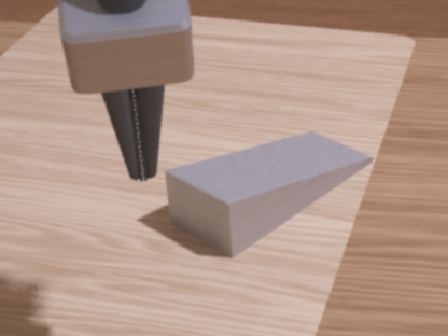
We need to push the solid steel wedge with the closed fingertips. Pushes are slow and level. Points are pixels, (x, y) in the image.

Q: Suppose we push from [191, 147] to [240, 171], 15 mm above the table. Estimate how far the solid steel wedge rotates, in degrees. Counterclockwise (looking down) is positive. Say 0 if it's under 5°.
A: 0
